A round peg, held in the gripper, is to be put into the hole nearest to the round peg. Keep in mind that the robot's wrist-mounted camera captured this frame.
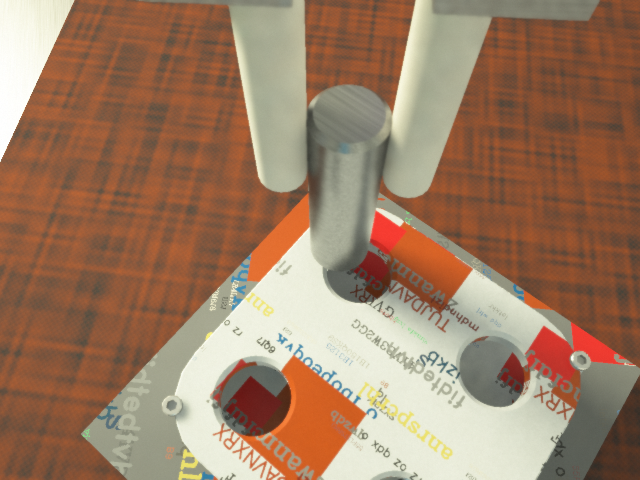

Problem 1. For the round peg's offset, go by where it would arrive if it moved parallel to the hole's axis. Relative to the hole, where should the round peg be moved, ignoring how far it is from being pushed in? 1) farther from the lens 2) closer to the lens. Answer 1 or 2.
2
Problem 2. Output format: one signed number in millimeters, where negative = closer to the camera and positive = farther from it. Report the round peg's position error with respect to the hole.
5
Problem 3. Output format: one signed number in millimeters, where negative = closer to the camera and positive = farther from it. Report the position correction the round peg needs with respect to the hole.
-5
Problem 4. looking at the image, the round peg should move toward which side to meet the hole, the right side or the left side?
the right side
